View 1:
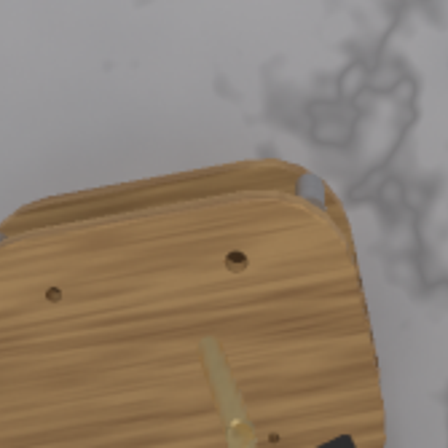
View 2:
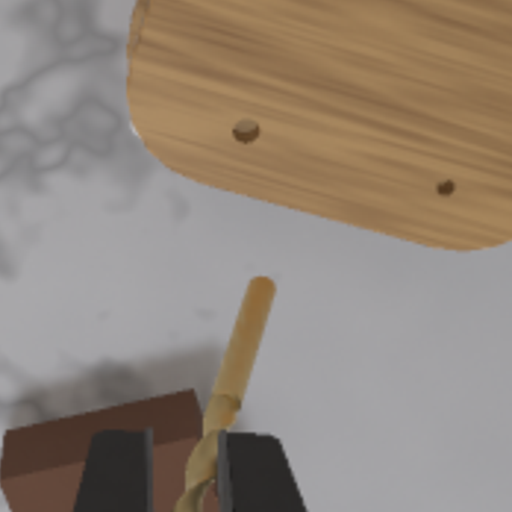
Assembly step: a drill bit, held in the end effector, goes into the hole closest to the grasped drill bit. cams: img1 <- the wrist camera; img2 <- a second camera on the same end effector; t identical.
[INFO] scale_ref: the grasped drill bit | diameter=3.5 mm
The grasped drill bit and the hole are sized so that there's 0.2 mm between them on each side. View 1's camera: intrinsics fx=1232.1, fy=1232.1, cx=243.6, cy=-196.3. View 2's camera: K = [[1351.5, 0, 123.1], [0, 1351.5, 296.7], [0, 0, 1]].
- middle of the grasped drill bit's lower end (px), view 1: (209, 348)
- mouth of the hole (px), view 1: (236, 261)
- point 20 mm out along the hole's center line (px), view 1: (230, 323)
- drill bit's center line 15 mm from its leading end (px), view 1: (227, 397)
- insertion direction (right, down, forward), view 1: [0.04, -0.09, 1.00]
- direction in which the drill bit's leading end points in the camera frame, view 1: [-0.17, 0.03, 0.98]
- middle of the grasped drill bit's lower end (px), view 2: (262, 286)
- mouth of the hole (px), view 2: (246, 131)
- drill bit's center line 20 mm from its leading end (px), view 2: (232, 379)
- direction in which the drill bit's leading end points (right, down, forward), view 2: [0.25, -0.52, 0.82]
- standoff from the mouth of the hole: 34 mm
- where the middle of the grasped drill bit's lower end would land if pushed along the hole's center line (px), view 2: (243, 160)
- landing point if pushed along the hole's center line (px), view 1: (223, 237)
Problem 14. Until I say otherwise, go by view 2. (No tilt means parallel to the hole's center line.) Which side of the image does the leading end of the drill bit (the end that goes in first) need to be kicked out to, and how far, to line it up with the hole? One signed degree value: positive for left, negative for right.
14°
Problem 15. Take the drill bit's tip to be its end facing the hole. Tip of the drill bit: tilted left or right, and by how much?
Right by 14°
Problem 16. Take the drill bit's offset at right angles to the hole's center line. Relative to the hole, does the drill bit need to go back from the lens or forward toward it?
Forward toward the lens, 5 mm.
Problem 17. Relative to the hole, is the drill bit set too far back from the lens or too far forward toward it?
Too far back from the lens, 5 mm.
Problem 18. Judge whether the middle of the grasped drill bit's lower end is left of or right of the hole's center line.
left
